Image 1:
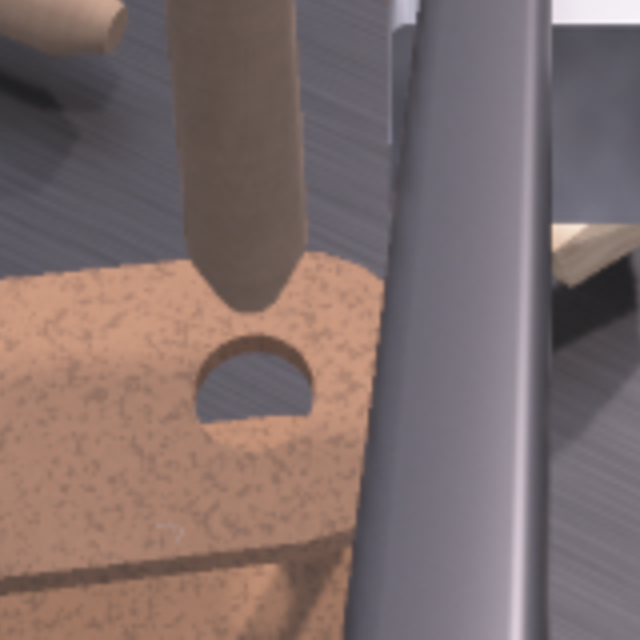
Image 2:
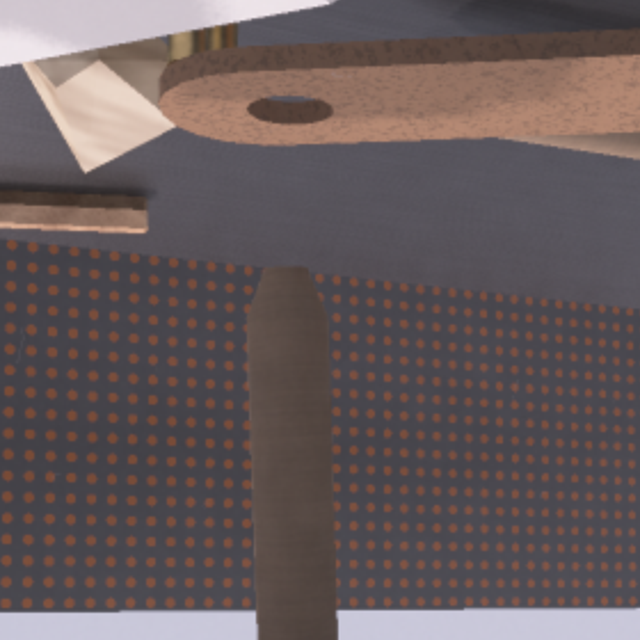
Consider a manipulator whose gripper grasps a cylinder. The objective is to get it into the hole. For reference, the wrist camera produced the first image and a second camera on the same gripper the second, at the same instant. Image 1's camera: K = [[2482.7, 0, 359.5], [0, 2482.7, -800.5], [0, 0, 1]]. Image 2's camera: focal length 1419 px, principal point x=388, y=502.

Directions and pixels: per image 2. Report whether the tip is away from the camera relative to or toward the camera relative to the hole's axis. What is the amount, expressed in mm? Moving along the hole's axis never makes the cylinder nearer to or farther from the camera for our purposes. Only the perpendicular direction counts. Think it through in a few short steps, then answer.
Image 2: tip at x=285, y=268, hole at x=290, y=110
Image 1: tip at x=250, y=286, hole at x=253, y=391
Let g be the gap along the axis, d the offset away from image 2's camera, and s the offset to the right in image 2
s ≈ -0.5 mm
In image 2 it looks 19.3 mm out along the axis: 0.95 g + 0.33 d = 19.3
In image 1 it looks 8.2 mm out along the axis: 0.49 g + 0.86 d + 0.13 s = 8.2
Solving: g = 21.2 mm, d = -2.4 mm
Final answer: toward, 2.4 mm
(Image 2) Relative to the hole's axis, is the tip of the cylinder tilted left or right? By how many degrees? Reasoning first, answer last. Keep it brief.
Tip at x=285, y=268
30 mm back along its center line: x=293, y=505
If it were straight, that would be at x=284, y=505
The difference has a component of 8.8 px right
At about 7.93 px/mm, that's 8.8 / 7.93 = 1.1 mm
Its rear end leans asin(1.1 / 30) = 2° that way, so its tip points left
Final answer: left, 2°
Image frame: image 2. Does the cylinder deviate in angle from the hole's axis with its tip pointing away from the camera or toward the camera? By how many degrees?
toward, 6°
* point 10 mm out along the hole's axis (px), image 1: x=251, y=330
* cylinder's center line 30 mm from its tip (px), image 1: x=231, y=35
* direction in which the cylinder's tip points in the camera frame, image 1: [0.03, 0.88, 0.47]
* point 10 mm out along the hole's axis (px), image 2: x=290, y=186
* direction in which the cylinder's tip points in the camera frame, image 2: [-0.03, -1.00, -0.05]
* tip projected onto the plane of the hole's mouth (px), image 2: x=286, y=103
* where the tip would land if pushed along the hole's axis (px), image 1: x=256, y=420
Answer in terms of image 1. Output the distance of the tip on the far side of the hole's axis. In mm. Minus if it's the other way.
-2.7
